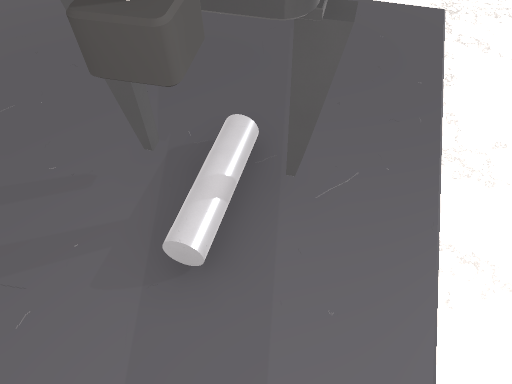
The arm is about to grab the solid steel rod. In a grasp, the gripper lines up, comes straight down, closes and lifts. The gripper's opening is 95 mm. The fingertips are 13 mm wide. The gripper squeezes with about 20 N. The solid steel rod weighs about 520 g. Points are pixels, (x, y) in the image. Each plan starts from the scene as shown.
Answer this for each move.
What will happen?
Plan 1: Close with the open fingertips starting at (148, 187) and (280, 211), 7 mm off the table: It's held firmly, and lifts cleanly.
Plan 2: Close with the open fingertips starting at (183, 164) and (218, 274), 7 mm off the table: It swings in the fingers, since they grip too far from its center of mass.
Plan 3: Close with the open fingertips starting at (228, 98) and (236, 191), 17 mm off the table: A finger hits the solid steel rod on the way in.
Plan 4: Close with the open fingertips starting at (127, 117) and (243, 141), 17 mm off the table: A finger hits the solid steel rod on the way in.
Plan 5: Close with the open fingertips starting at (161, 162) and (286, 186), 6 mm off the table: It's held firmly, and lifts cleanly.
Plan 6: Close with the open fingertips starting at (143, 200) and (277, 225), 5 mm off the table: It's held firmly, and lifts cleanly.
